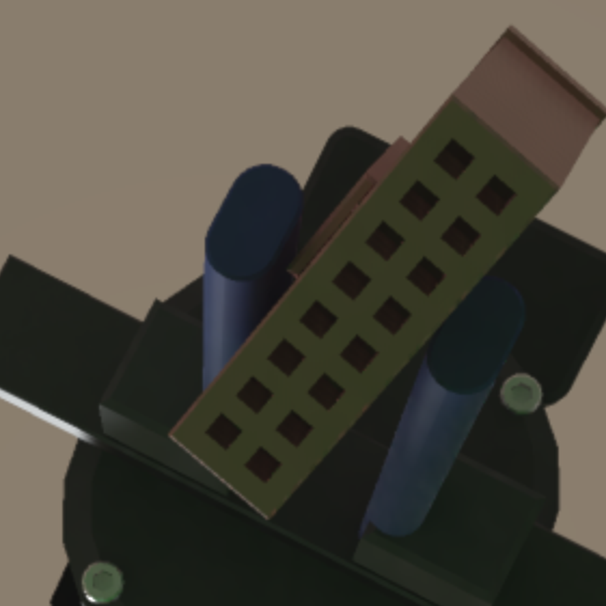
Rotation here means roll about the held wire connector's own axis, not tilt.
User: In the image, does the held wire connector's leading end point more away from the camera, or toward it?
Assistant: toward

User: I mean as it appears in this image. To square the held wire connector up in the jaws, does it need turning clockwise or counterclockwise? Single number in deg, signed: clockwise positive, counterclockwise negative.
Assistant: -14

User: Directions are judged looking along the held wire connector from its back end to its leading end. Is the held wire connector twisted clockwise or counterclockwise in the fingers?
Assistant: counterclockwise

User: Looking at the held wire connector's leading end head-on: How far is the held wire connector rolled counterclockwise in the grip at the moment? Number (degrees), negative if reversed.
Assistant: -14

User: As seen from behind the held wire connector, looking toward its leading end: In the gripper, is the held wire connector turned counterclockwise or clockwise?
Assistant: counterclockwise
